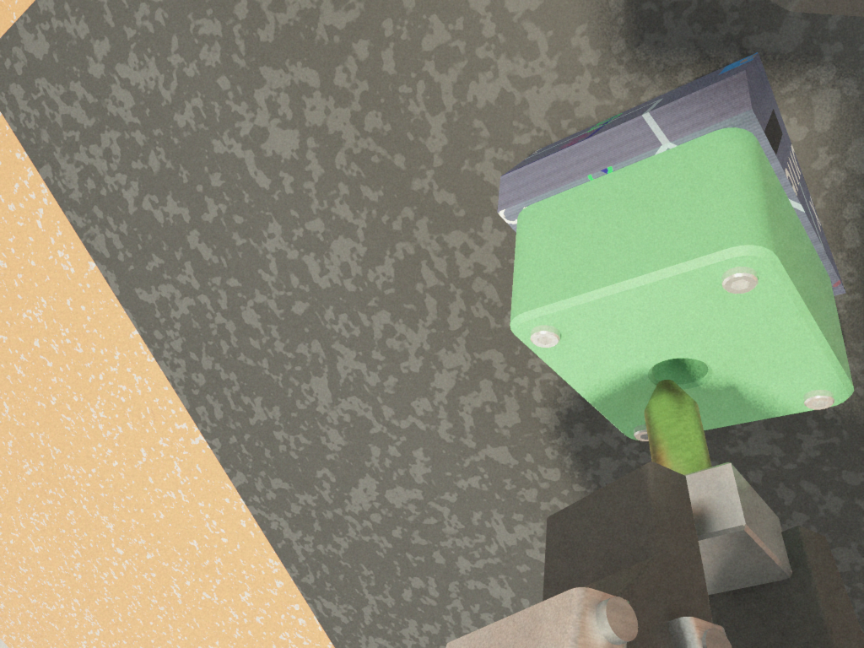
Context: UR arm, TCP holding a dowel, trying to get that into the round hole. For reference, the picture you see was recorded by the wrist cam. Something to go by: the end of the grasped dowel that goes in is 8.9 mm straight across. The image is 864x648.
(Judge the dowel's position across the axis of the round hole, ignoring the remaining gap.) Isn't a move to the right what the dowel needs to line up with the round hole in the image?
Yes
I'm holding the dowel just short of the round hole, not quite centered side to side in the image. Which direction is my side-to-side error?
Leftward.
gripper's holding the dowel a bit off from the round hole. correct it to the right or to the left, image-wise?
to the right
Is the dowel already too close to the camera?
No
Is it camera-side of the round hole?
No.
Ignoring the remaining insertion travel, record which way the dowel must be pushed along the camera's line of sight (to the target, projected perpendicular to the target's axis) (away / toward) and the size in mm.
Toward, 2.7 mm
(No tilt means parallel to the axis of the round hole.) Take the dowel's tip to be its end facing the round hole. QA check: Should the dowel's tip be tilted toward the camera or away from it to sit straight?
The tip should be tilted 4.9° toward the camera.
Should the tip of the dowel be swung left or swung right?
It should be swung right.
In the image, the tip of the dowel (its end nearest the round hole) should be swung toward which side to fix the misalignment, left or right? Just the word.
right
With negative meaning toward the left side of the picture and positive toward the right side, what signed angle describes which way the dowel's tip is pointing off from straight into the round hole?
-6.0°
